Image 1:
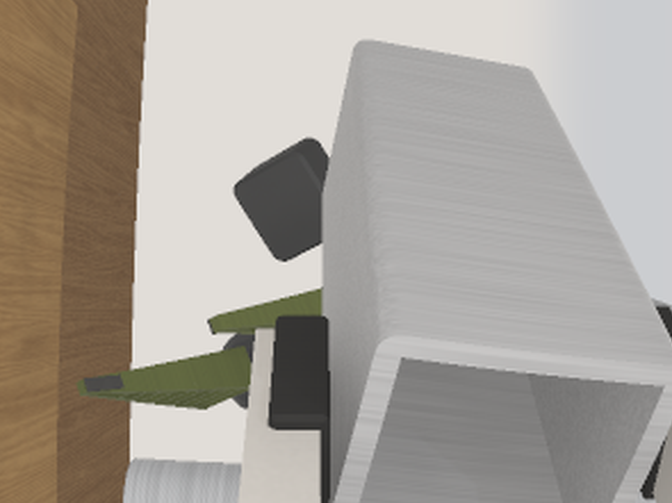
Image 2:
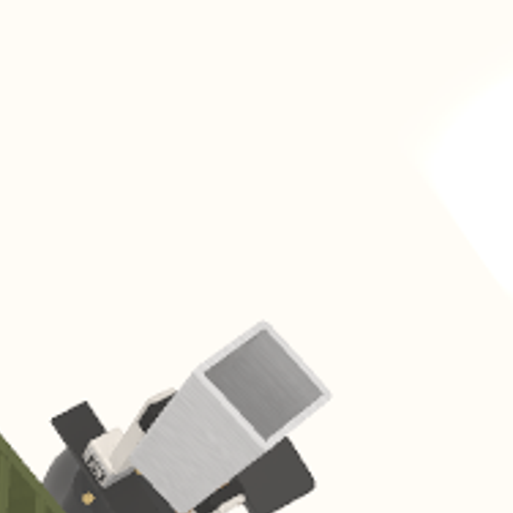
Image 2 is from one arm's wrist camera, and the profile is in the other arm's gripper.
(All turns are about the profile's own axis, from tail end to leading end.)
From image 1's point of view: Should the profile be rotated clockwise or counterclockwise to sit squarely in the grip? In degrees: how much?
11° counterclockwise
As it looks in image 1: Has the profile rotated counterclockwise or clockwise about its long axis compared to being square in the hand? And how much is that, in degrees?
11° clockwise
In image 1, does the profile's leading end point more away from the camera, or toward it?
away
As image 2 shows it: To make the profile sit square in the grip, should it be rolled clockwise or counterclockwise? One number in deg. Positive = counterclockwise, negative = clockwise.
-11
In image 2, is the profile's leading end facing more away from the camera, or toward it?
toward
